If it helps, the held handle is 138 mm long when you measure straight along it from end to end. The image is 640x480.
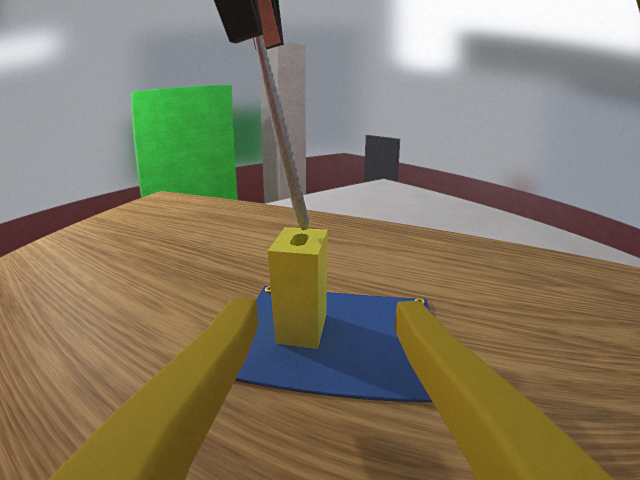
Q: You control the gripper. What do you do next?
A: Swing the held handle's rear end 12 deg to the right, pivoting on its leading end. Turn it 22 deg clockwise, as seen from its rear end. Move the held handle 2.1 mm to the left and 2.3 mm nearer to the camera. Then slide it straight in.

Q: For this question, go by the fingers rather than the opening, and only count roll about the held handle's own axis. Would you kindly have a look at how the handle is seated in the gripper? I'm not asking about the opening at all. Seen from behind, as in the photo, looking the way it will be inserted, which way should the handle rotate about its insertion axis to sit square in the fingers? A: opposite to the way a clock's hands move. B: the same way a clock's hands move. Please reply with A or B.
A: B
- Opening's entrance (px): (299, 239)
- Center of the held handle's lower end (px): (304, 227)
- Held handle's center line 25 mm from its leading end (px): (290, 172)
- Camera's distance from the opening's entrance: 13.8 cm
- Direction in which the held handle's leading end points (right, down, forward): [0.21, 0.89, 0.40]
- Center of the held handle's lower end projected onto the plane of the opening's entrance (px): (304, 237)
